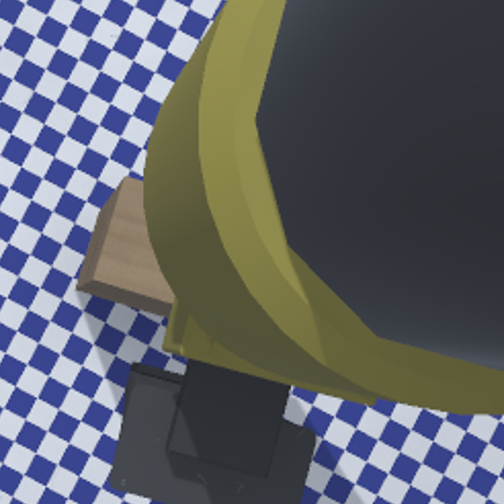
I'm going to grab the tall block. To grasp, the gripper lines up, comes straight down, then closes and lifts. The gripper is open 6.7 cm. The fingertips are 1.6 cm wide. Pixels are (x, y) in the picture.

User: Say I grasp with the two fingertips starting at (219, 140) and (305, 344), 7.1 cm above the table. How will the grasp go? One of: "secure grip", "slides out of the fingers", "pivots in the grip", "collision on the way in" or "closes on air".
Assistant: slides out of the fingers
